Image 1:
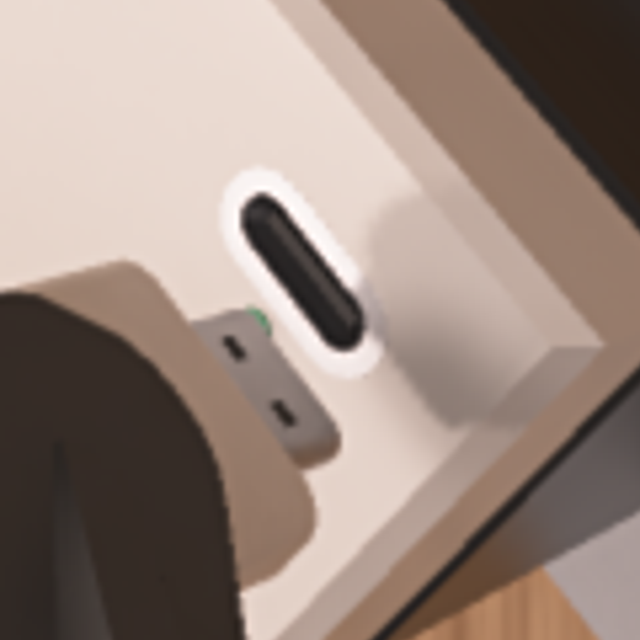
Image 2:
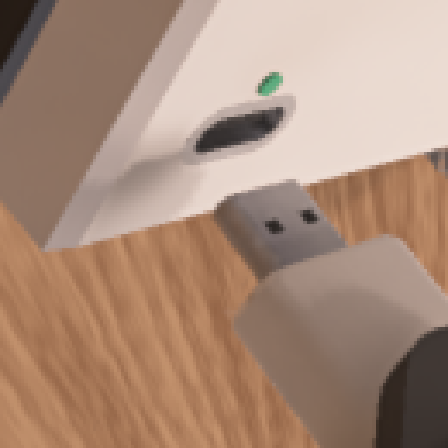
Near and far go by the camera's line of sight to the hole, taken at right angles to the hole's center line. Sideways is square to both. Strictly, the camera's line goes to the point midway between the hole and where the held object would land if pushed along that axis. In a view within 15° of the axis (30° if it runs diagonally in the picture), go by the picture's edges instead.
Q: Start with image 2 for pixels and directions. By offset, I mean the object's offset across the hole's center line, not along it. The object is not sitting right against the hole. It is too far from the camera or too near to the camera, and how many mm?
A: Too near to the camera, by 4.0 mm.
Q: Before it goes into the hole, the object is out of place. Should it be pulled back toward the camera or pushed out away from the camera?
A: Pushed out
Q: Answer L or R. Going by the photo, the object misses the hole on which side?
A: L
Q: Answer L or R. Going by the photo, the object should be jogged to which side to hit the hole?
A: R
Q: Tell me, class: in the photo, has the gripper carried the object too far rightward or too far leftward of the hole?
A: It has carried it too far leftward.
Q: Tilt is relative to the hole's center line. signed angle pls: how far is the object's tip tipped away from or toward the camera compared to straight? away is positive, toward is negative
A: -3.1°
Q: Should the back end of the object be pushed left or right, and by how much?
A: Right, 4.4°
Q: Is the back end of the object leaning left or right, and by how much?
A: Left, 4.4°
